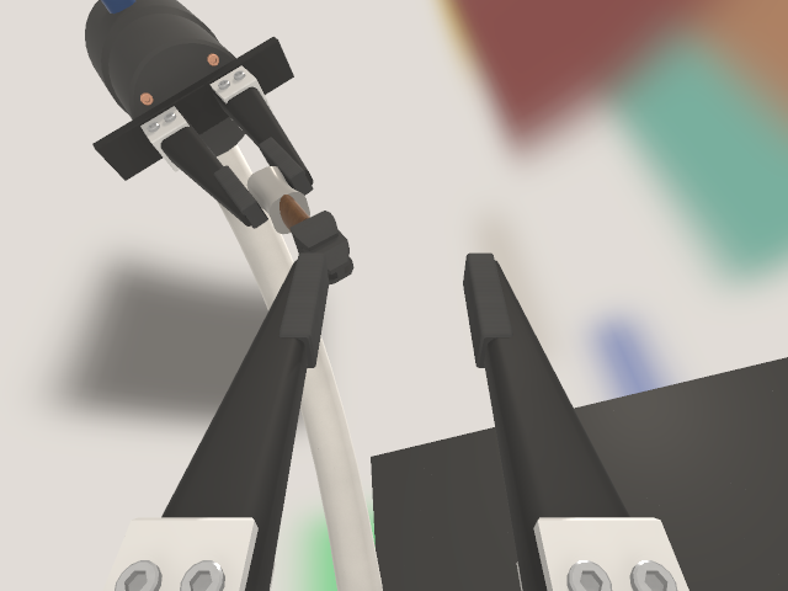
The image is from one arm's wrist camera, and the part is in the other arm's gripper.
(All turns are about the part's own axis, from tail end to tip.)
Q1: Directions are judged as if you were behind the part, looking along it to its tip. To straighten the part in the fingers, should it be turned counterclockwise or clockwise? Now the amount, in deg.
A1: 10 degrees clockwise
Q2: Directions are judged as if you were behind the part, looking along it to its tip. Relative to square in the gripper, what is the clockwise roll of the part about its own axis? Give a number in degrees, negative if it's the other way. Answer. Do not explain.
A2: -10
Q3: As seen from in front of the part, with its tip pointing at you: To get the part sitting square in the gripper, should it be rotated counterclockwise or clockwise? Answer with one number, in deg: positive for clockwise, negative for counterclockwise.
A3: -10
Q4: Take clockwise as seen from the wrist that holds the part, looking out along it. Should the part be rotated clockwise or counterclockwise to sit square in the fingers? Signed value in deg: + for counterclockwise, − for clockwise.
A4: -10
